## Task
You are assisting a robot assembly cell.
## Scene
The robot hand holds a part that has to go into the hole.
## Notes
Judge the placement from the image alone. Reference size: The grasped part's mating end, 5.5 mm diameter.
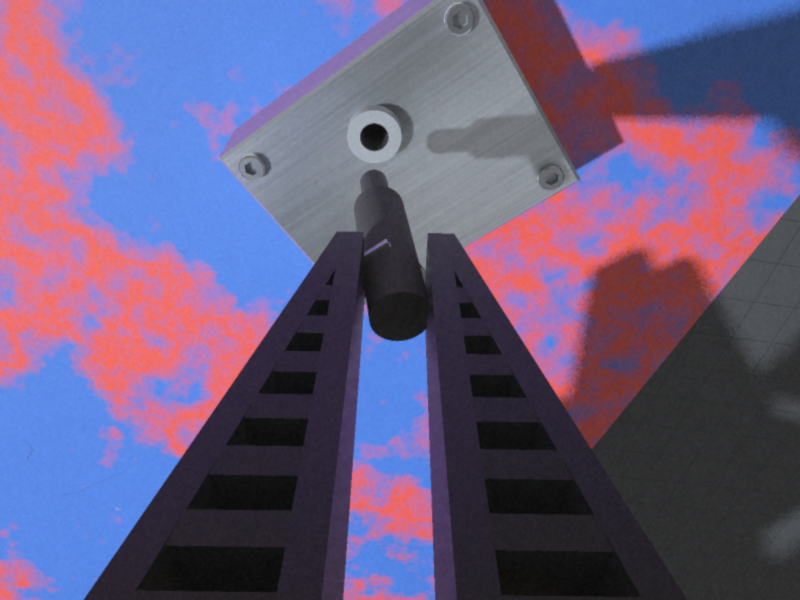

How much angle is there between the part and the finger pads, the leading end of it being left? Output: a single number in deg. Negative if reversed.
7
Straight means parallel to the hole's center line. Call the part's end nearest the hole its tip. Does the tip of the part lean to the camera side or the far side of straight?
It leans to the camera side, by 3°.
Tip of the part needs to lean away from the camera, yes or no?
Yes
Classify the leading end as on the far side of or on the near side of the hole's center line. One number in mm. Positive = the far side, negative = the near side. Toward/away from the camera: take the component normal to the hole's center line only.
4
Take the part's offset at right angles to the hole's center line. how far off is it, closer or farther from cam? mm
farther, 4 mm
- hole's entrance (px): [374, 137]
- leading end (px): [373, 181]
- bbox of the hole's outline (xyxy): [360, 123, 387, 150]
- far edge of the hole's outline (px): [374, 150]
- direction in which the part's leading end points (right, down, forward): [-0.13, -0.61, 0.78]
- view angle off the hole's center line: 20 degrees
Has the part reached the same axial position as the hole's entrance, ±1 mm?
no
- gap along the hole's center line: 13 mm
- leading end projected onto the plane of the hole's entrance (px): [374, 156]
